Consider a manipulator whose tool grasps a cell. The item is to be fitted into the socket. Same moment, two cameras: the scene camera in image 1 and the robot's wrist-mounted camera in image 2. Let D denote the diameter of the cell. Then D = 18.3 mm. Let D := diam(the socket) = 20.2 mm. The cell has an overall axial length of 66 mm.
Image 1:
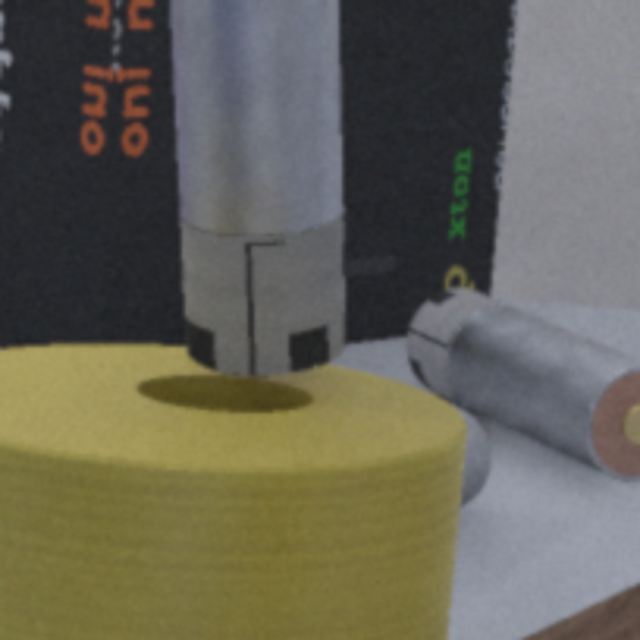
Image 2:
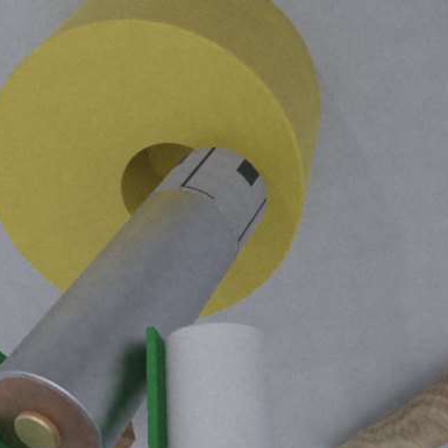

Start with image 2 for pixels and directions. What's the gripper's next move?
Swing the cell's back end 9 degrees to the right and 5 degrees toward the viewer, pivoting on its tip. Shift the cell 8 mm to the left and 6 mm away from the viewer. Then push it straight in.
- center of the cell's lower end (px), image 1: [266, 350]
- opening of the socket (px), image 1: [225, 393]
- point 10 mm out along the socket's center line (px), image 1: [230, 304]
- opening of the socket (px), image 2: [171, 192]
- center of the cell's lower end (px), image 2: [218, 193]
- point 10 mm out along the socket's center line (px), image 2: [159, 218]
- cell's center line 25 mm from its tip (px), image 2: [164, 264]
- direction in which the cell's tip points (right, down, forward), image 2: [0.46, -0.60, 0.66]
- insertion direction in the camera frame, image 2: [0.29, -0.61, 0.73]
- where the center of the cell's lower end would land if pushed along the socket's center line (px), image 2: [221, 184]
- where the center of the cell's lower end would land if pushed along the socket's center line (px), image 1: [264, 380]
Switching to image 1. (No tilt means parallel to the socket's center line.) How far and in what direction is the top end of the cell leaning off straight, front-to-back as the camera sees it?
9° toward the camera
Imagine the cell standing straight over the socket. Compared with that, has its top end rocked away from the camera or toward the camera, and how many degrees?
Toward the camera, 9 degrees.
